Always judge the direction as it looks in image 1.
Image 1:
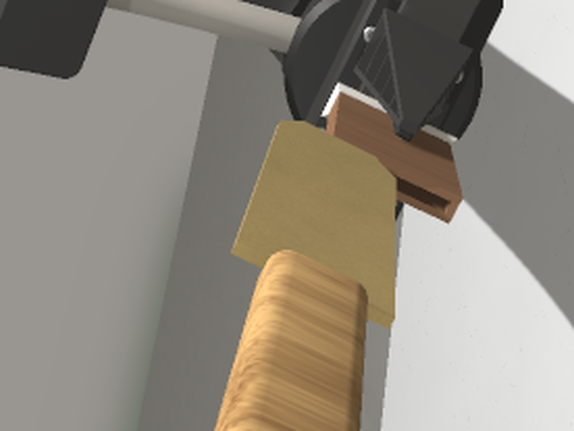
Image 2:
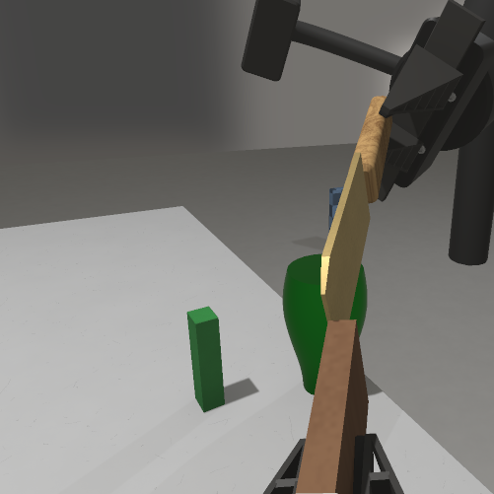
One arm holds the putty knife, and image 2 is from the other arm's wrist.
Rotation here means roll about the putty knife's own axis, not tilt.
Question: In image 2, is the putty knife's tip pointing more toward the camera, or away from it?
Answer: toward

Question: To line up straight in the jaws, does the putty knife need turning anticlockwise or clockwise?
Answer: anticlockwise

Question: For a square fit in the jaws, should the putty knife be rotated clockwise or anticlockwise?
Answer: anticlockwise
